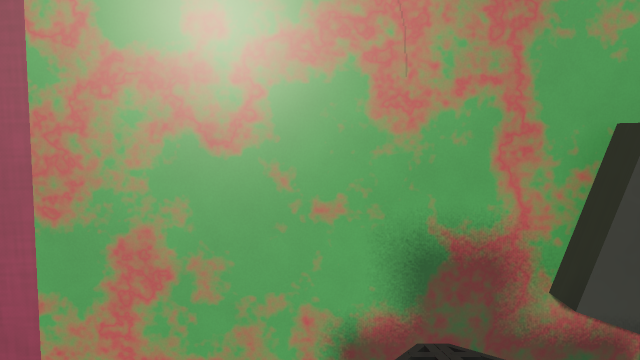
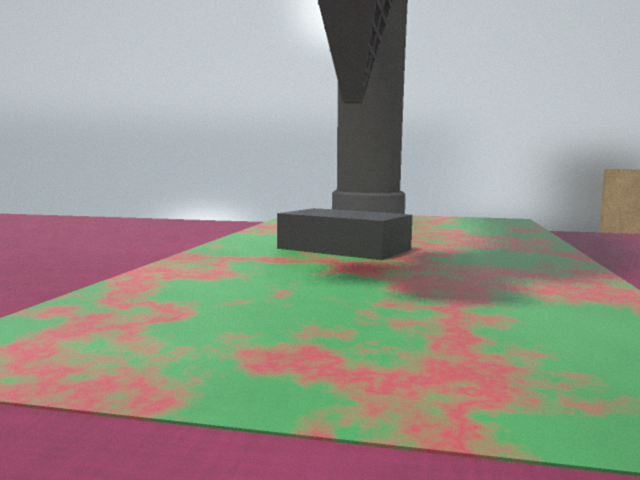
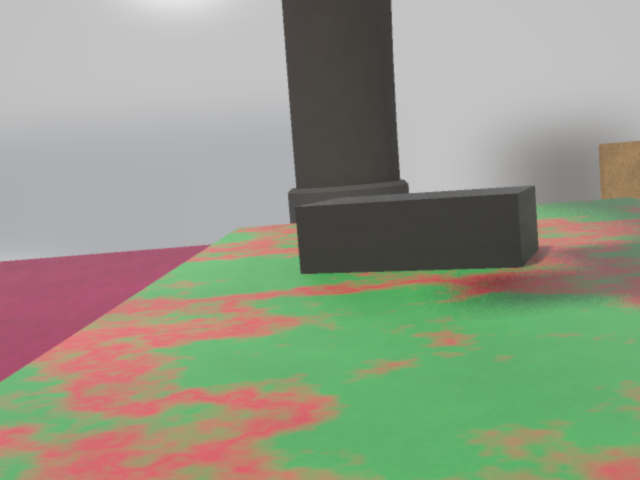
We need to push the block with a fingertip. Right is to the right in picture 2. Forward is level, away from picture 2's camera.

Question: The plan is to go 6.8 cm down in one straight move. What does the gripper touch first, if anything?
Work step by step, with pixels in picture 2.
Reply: Path of the gripper's tip: [352, 102] to [349, 250]
Height above the table: 8.5 cm to 1.6 cm
Nothing is in the way.
Answer: Nothing
